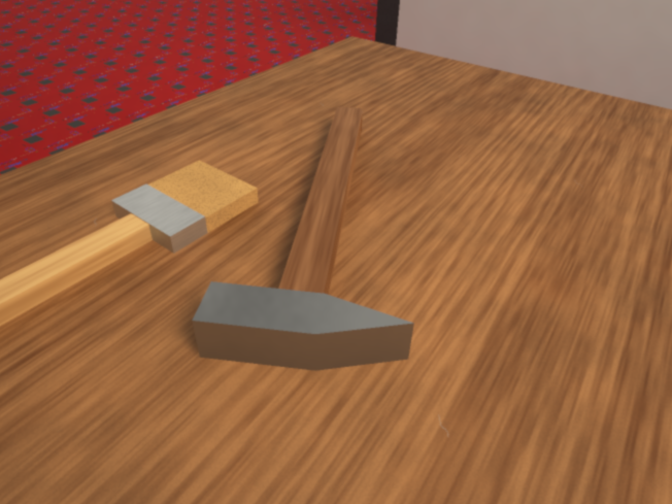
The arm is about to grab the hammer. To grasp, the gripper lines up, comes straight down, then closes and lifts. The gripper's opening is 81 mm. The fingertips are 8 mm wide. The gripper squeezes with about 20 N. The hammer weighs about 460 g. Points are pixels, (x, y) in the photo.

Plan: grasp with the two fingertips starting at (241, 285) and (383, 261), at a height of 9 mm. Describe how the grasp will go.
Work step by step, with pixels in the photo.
Way in: clear.
The fingers overlap it by 10 mm from their tips.
Width at the pads: 29 mm
Once gripped, the pads press on it about 25° from head-on.
Weight: about 460 g
Center of mass: (295, 301), 25 mm horizontally from the middle of where it's gripped
That's more twist than the pads can resist.
Answer: It swings in the fingers, since they grip too far from its center of mass.
